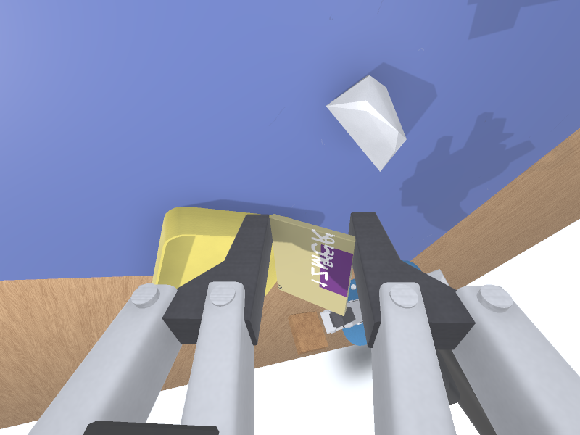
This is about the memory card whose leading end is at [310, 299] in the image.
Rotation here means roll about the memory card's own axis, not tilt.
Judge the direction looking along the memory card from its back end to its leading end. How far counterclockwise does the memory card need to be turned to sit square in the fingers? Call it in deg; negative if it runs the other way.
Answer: 24.6
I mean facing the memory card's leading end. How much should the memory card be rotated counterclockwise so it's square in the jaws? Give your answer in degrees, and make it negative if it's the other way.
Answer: -24.6
